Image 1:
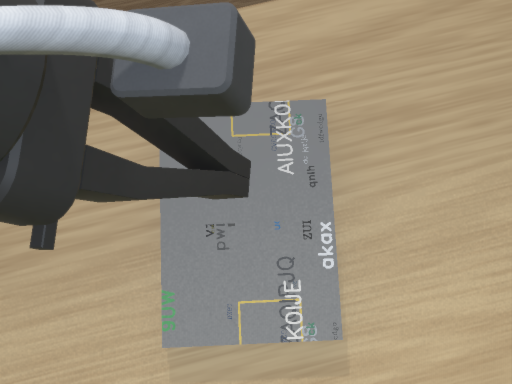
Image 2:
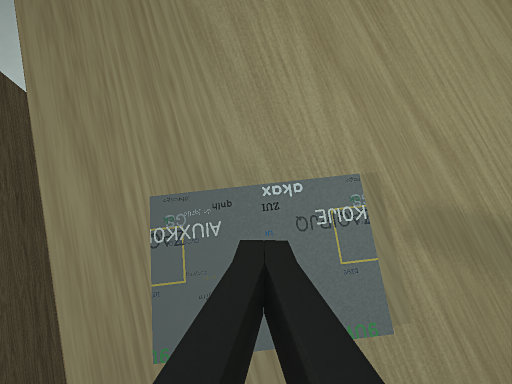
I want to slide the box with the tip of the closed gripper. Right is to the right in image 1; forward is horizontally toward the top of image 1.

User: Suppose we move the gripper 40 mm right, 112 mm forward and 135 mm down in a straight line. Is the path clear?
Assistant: No
